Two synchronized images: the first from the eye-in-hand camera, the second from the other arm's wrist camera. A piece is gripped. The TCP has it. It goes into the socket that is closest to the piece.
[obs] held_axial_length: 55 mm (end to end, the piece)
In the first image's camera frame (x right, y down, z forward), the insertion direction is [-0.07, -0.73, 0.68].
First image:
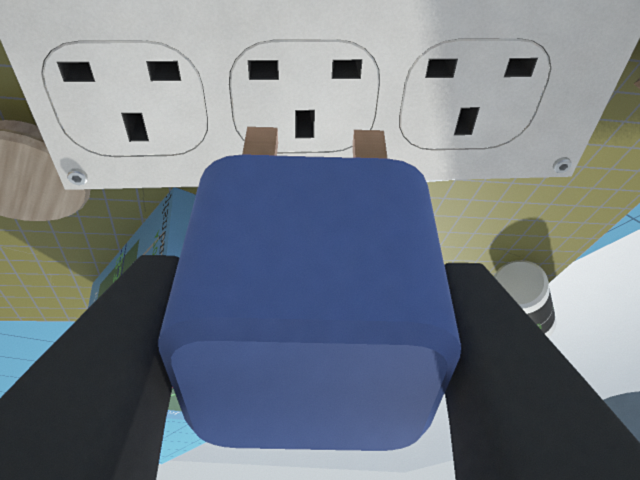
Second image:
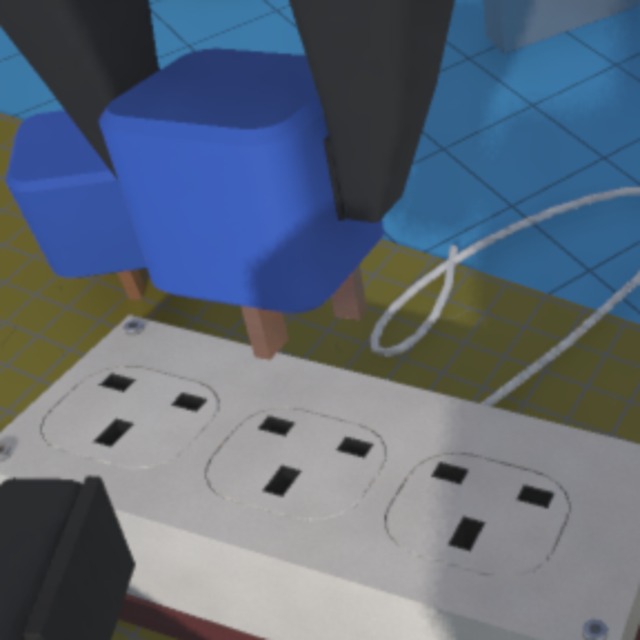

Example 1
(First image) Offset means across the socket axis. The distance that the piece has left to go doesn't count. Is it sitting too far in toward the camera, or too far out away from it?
Too far in toward the camera
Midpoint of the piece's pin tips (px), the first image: x=314, y=170
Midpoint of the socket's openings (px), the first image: x=305, y=101
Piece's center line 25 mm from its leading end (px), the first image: x=312, y=253
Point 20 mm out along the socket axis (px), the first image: x=309, y=144
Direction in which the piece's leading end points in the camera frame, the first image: [0.01, -0.73, 0.69]
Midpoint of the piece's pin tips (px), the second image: x=288, y=331
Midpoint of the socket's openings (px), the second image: x=297, y=460
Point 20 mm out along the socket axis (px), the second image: x=287, y=397
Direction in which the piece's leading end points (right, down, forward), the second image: [0.05, 0.75, 0.66]
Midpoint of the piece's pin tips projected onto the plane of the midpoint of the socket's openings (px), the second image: x=306, y=448
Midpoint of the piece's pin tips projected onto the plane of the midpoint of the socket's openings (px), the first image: x=305, y=86
